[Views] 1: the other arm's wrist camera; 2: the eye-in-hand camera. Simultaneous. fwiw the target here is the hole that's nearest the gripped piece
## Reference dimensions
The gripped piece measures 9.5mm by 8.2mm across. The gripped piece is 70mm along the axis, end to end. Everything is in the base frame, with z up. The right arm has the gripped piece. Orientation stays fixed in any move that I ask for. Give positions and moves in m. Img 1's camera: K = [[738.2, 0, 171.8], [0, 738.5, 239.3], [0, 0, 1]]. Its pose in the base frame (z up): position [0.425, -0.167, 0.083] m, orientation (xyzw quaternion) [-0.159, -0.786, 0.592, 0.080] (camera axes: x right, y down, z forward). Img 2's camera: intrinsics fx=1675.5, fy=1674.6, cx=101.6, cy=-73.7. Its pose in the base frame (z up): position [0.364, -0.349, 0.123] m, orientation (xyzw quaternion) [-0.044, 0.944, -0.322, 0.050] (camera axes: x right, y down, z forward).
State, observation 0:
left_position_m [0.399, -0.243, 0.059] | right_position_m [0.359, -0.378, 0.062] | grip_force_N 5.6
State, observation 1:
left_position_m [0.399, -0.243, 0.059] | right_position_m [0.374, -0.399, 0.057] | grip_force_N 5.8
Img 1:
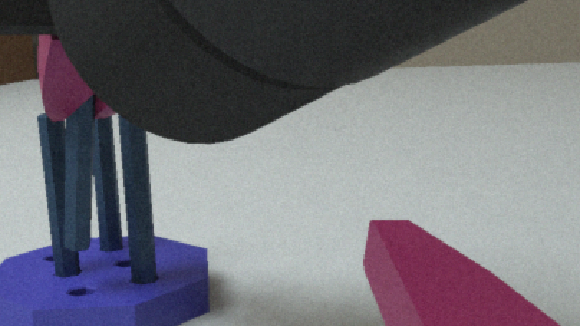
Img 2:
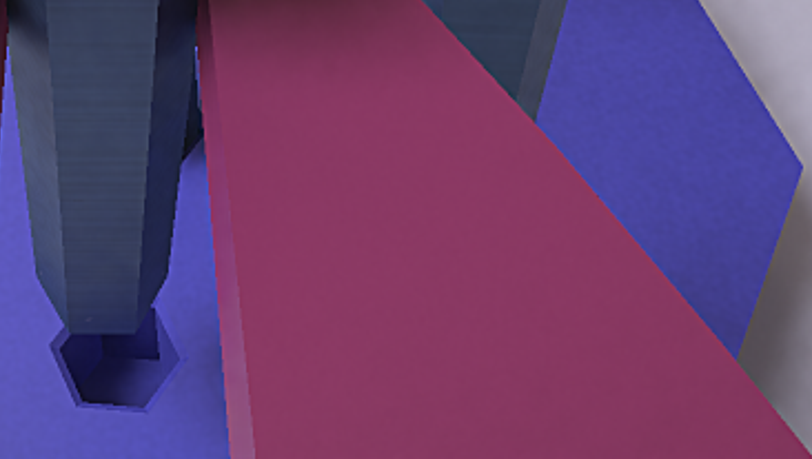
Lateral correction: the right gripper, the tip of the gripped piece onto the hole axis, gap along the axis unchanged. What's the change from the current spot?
[0.000, -0.002, 0.000]
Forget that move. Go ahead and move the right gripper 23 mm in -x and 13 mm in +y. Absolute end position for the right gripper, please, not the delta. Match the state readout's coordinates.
[0.351, -0.386, 0.057]
